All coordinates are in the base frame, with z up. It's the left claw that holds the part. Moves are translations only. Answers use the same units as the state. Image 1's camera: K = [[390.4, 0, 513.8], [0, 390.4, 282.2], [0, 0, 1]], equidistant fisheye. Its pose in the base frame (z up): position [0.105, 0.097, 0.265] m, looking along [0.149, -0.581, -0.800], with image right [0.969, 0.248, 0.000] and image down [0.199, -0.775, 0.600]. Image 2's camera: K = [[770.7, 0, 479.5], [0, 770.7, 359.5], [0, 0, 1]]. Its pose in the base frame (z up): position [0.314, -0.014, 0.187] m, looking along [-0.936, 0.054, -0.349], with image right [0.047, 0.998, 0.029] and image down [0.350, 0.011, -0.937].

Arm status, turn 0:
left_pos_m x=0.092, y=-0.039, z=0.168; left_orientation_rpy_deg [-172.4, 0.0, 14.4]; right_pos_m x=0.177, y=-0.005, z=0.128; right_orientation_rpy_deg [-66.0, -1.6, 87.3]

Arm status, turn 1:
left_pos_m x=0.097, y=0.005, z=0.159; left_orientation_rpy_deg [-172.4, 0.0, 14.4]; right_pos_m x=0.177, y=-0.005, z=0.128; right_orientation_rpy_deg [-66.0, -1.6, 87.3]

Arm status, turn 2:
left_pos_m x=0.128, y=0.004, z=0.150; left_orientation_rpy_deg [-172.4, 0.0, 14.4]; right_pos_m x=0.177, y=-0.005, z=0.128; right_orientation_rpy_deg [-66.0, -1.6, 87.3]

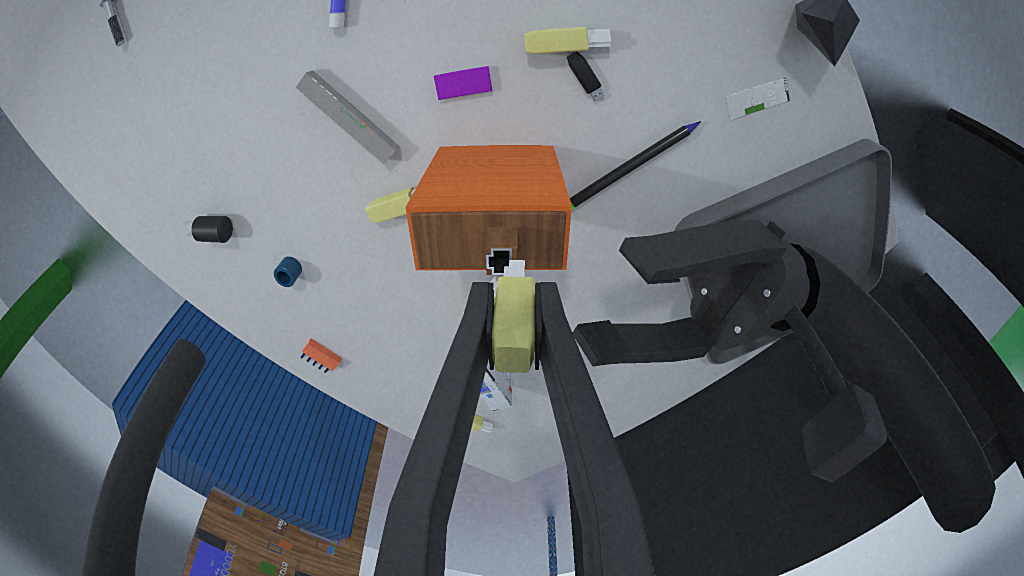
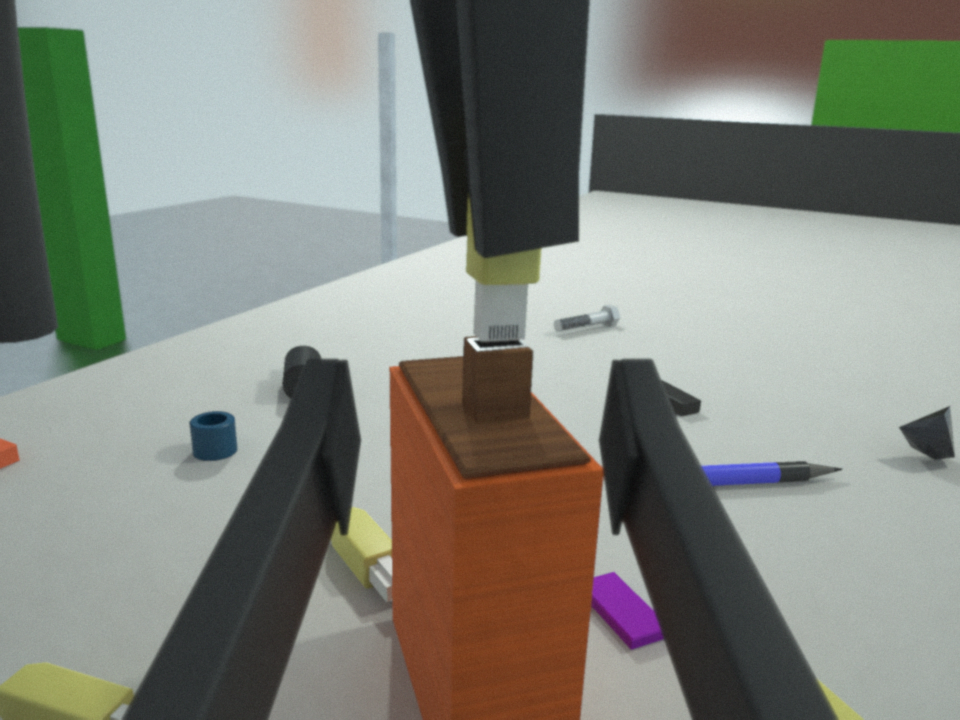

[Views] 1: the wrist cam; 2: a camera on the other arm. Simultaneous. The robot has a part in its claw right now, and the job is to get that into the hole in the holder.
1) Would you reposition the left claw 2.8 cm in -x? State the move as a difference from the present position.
x=-0.028, y=0.000, z=0.000

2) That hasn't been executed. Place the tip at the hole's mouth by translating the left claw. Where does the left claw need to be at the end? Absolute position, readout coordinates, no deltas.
x=0.121, y=0.004, z=0.146
